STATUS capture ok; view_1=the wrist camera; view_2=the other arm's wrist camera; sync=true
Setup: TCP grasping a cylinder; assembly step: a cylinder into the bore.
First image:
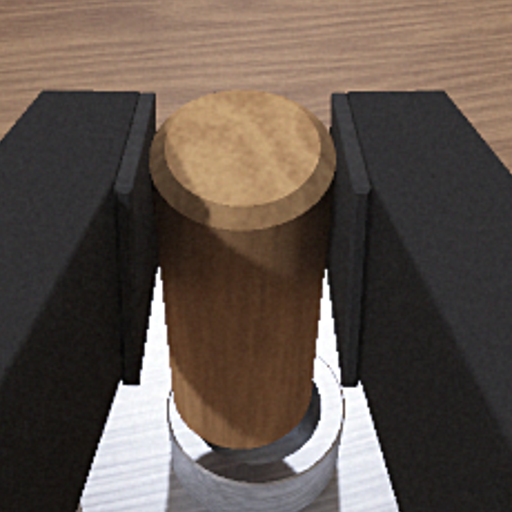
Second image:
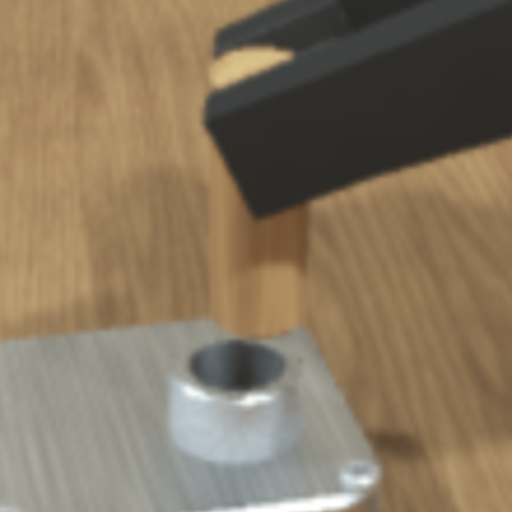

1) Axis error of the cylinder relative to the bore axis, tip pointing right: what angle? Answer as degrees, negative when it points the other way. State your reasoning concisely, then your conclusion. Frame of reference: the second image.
Tip at (257, 319)
30 mm back along its center line: (259, 164)
If it were straight, that would be at (259, 164)
The difference has a component of 0.0 px right
At about 5.91 px/mm, that's 0.0 / 5.91 = 0.0 mm
Its upper end leans asin(0.0 / 30) = 0° that way
Answer: 0
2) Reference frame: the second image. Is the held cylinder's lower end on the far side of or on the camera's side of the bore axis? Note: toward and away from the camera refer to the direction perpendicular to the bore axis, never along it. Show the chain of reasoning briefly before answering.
The second image: tip at (257, 319), bore at (237, 365)
The first image: tip at (241, 393), bore at (256, 406)
Let g be the gap along the axis, d the offset away from the second image's camera, and s the offset to the right in the second image
s ≈ 3.7 mm
In the second image it looks 8.2 mm out along the axis: 0.86 g + 0.51 d = 8.2
In the first image it looks -1.8 mm across the axis (right is positive): 1.0 d + 0.06 s = -1.8
Solving: g = 10.7 mm, d = -2.0 mm
Answer: camera's side
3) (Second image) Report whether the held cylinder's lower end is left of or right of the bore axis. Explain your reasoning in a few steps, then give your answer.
Tip at (257, 319), bore at (237, 365)
Gap along the axis ≈ 10.8 mm
Pushed straight in, it lands at (257, 371)
Its miss has a component of 20.3 px right
Scale that way ≈ 5.54 px/mm
Offset = 20.3 / 5.54 = 3.7 mm
Answer: right
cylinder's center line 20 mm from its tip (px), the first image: (242, 309)
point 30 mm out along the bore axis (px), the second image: (237, 216)
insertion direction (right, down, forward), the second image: [-0.03, 0.87, 0.50]
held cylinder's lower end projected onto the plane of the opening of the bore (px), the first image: (241, 429)
